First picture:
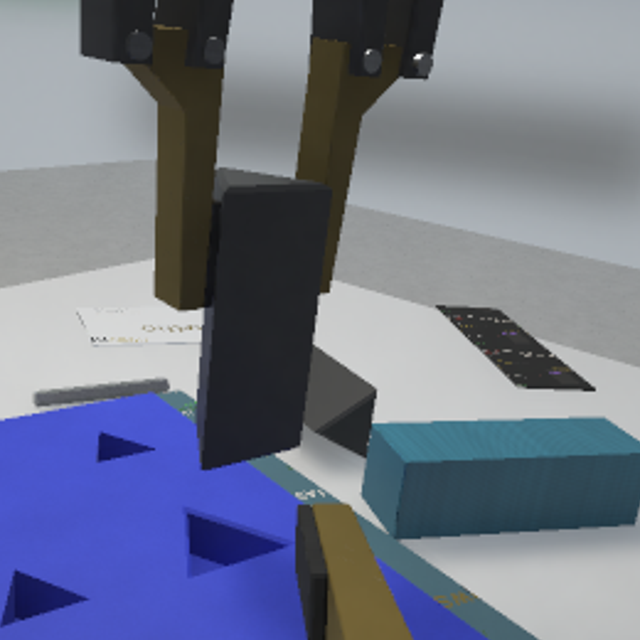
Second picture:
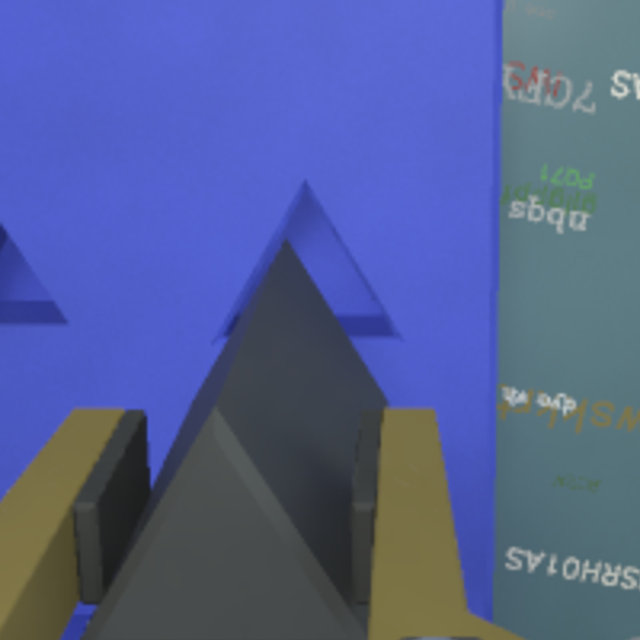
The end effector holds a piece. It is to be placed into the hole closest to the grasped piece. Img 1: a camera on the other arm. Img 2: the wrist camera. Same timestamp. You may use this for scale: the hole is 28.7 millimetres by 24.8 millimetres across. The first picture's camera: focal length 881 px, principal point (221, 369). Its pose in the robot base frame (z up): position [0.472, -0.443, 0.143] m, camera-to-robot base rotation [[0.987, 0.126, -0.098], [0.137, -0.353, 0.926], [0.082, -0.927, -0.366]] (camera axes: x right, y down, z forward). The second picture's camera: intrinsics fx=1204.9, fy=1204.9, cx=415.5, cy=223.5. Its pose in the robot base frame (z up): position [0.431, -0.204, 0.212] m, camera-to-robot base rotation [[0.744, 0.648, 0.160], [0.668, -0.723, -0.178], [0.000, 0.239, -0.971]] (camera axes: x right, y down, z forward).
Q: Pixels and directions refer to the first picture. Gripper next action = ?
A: It's lined up and straight, so slide it straight in.
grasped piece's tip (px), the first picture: (231, 447)
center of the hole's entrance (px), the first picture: (223, 540)
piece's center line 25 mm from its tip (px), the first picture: (241, 347)
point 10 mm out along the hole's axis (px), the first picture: (226, 505)
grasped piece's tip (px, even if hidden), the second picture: (289, 344)
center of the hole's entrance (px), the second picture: (307, 291)
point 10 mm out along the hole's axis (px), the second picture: (301, 310)
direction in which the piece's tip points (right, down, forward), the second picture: [0.00, -0.24, 0.97]
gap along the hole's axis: 25.4 mm
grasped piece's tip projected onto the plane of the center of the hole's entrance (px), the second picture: (305, 291)
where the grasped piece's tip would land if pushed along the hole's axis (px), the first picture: (222, 541)
